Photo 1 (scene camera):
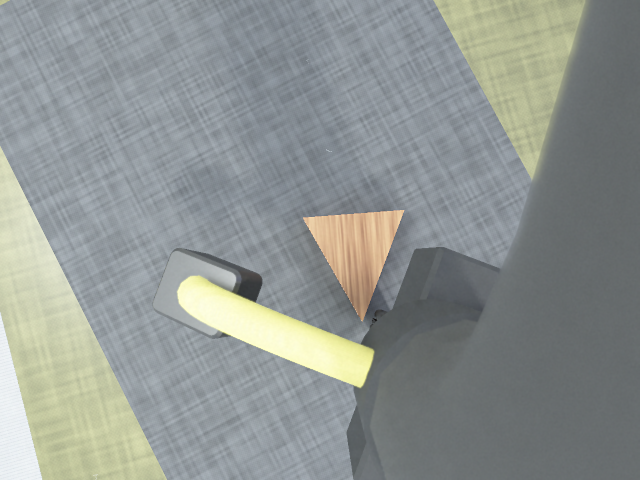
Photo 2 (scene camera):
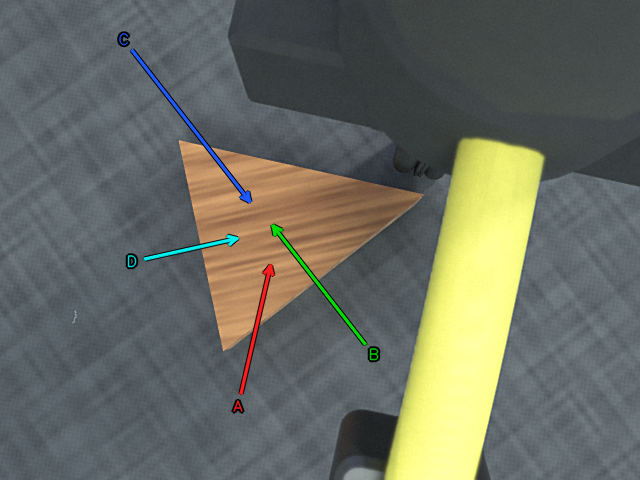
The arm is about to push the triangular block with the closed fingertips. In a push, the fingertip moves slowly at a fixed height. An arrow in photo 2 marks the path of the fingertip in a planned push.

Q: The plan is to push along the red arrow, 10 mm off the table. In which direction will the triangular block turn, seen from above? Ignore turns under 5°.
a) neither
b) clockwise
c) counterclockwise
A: b
